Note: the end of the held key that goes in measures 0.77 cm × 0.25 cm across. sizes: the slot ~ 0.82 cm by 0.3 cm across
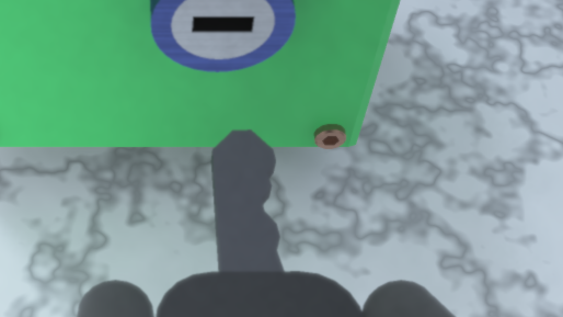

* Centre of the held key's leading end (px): (241, 135)
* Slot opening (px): (222, 24)
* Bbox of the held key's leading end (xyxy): [230, 129, 251, 141]
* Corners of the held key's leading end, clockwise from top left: (232, 129), (251, 129), (249, 141), (230, 141)
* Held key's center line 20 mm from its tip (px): (253, 276)
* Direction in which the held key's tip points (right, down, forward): [-0.01, -0.82, 0.57]
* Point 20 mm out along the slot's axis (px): (232, 144)
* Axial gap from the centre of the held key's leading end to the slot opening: 0.017 m
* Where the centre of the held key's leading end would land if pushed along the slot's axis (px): (232, 34)
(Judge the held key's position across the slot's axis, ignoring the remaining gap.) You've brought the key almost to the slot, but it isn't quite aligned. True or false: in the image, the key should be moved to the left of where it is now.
True
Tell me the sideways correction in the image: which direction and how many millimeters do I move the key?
Left, 1 mm
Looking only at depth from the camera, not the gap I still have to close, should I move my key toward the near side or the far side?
Toward the near side.
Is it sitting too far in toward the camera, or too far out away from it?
Too far out away from it
